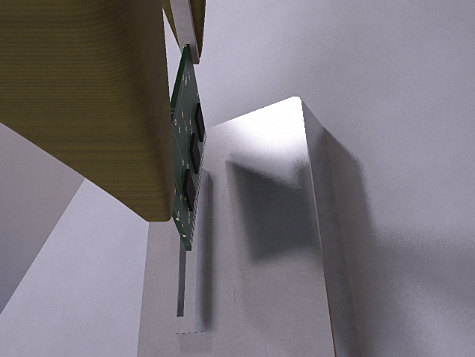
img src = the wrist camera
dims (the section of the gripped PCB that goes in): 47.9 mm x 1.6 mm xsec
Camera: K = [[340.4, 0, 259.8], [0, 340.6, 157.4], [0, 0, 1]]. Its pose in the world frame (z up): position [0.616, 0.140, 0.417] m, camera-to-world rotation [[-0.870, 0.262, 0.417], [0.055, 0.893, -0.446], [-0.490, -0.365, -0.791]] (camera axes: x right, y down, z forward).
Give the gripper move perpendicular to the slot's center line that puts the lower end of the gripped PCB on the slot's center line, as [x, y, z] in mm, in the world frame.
[12.7, 16.7, 0.0]
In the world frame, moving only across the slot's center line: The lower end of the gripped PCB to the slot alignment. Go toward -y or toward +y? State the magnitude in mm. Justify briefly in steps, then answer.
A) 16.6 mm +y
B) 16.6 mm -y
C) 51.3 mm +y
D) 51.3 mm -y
Move toward the bottom of the picture ≈ 20.5 mm, along [0.43, 0.90, 0.00]
Move away from the viewer ≈ 4.3 mm, along [0.90, -0.43, 0.00]
y: 20.5 × 0.9 + 4.3 × -0.43 = 16.6 mm
Answer: A
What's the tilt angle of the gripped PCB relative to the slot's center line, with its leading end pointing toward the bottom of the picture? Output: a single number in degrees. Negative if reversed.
+24
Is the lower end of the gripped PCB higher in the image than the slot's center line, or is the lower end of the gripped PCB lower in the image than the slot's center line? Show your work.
Leading end at (197, 186), slot at (183, 243)
Gap along the axis ≈ 8.2 mm
Pushed straight in, it lands at (211, 193)
Its miss has a component of 56.6 px toward the top of the picture
Scale that way ≈ 2.76 px/mm
Offset = 56.6 / 2.76 = 20.5 mm
Answer: higher
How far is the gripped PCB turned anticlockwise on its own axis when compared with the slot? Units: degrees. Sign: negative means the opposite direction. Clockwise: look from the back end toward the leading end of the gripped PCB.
0
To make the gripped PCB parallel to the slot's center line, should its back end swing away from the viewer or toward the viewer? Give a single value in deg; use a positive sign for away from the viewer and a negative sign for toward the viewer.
+23
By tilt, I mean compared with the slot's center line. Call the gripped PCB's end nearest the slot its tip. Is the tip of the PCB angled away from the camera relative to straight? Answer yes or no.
yes
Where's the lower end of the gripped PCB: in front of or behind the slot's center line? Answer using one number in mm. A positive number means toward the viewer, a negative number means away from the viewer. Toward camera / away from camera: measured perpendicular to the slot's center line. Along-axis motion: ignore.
+4.3
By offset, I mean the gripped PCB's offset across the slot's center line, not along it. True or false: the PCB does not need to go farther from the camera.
False
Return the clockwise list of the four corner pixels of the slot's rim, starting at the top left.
(183, 182), (188, 181), (183, 316), (176, 316)
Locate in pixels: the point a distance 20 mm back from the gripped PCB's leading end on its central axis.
(188, 150)
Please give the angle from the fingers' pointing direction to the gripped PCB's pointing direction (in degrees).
0
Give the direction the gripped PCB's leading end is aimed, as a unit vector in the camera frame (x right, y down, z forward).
[0.00, 0.62, 0.78]
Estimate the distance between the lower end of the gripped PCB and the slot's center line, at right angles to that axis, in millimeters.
20.9
